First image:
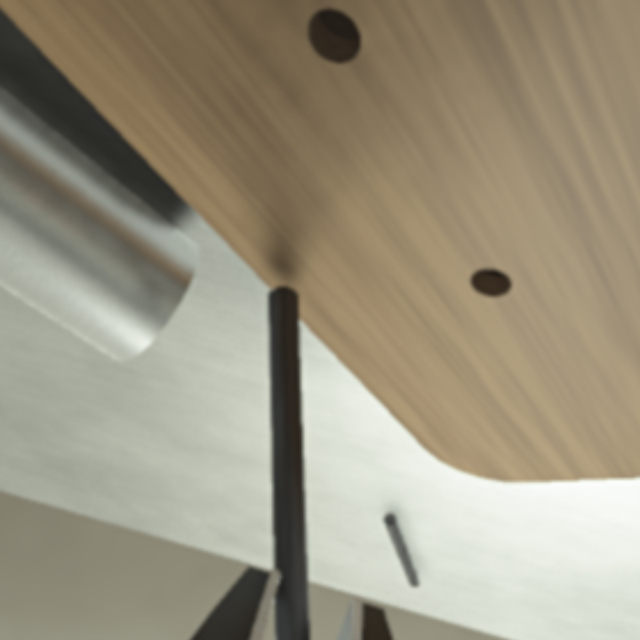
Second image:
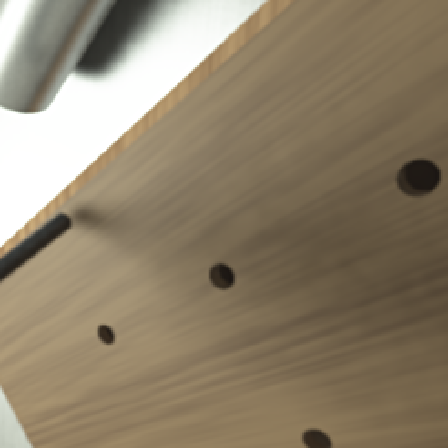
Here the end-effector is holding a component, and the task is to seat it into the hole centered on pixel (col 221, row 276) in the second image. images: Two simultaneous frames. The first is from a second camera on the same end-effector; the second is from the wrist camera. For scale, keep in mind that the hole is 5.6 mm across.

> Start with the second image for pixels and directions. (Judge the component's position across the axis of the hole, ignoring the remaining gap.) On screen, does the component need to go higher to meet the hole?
No

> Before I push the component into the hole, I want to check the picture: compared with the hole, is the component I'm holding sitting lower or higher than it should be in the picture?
higher

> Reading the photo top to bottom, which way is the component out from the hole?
Toward the top

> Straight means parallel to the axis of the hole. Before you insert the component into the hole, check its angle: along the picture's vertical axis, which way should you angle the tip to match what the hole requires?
Down

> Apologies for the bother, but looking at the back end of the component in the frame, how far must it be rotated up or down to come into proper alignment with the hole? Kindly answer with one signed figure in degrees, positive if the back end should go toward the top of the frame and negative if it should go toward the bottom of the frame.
+14°

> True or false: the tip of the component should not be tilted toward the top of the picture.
True

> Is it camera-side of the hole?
No.

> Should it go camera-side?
Yes.

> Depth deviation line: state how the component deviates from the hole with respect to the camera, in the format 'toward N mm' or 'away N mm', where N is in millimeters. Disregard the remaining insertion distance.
away 31.1 mm

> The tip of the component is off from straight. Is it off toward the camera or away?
toward
